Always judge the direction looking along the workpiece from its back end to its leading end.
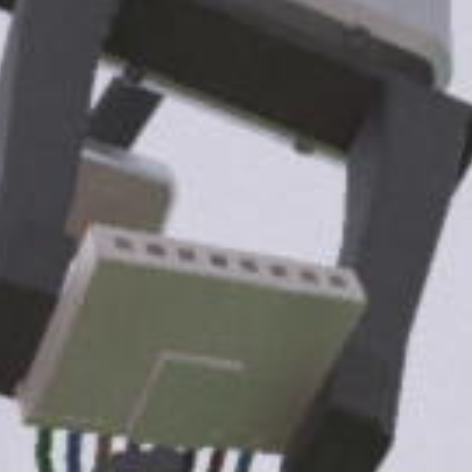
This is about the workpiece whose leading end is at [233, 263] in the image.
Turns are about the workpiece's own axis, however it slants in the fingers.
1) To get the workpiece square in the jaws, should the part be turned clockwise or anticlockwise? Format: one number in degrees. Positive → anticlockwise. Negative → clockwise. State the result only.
20.5
